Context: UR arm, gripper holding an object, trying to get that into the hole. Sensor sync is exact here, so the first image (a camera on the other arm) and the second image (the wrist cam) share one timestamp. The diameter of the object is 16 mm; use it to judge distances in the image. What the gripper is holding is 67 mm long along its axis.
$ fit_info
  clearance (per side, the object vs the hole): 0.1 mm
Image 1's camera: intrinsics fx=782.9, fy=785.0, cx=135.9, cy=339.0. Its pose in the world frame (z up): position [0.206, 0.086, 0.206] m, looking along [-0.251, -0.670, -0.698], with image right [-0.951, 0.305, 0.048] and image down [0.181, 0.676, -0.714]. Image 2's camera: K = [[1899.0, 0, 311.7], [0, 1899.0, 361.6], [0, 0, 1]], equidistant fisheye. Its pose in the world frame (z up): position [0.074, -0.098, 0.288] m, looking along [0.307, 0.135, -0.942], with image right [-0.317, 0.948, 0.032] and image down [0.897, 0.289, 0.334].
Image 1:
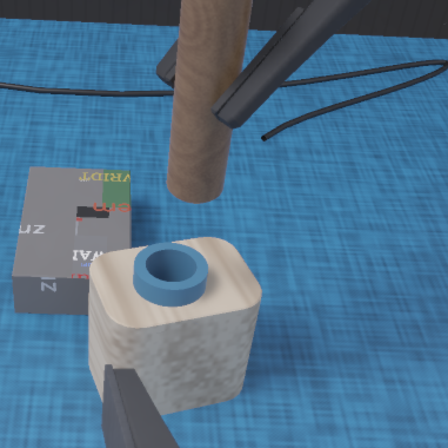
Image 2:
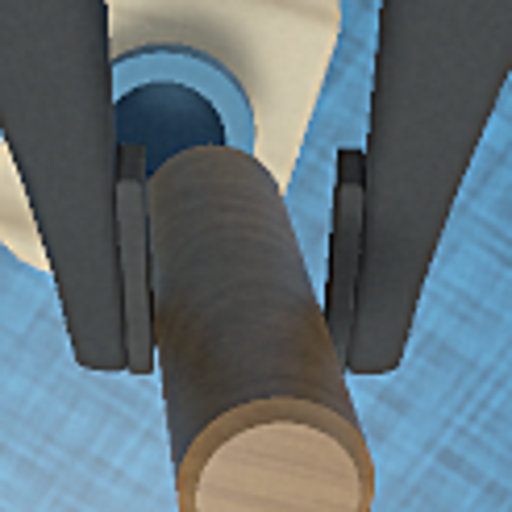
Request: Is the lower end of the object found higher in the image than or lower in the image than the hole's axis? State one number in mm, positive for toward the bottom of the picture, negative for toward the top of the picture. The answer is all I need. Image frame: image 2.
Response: 0

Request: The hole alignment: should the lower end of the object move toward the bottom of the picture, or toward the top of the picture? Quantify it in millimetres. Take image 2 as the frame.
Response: 0 mm

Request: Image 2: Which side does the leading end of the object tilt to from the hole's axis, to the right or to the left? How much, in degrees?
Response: left, 5 degrees

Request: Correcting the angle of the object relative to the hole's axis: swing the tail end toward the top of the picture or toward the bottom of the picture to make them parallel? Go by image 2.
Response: up

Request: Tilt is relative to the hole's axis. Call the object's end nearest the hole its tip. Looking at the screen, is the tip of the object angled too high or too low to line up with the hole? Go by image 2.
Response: Too high

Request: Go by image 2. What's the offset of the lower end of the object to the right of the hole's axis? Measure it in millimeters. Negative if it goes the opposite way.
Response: 7

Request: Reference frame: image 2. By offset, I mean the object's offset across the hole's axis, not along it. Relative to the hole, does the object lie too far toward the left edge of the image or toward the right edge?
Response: It lies too far toward the right edge.
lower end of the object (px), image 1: [194, 187]
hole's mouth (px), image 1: [171, 265]
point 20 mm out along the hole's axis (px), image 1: [176, 212]
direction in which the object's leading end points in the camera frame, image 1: [-0.03, 0.62, 0.79]
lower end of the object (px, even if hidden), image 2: [210, 208]
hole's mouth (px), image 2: [163, 143]
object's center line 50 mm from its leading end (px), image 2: [256, 403]
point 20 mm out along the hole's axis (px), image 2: [155, 181]
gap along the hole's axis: 32 mm
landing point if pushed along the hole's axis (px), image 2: [215, 143]
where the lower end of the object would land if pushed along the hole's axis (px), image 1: [184, 277]
